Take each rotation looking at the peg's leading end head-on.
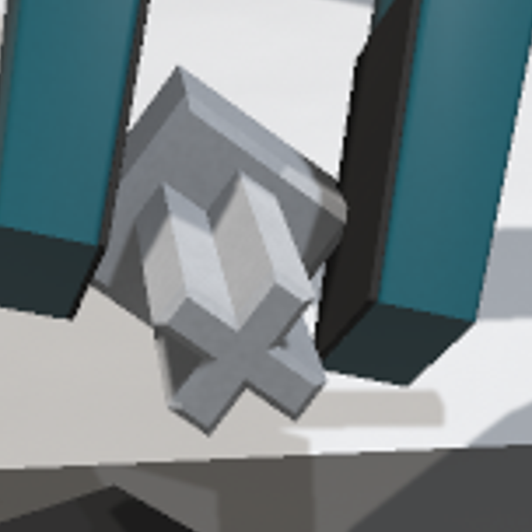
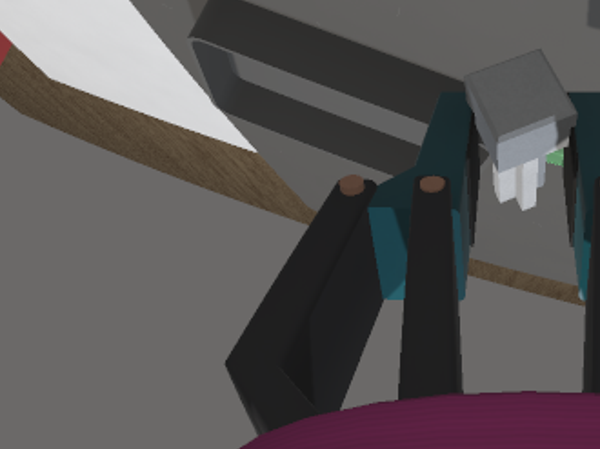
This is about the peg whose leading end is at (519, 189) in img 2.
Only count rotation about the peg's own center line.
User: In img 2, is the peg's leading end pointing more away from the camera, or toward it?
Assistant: away

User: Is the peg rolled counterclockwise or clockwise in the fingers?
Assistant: clockwise
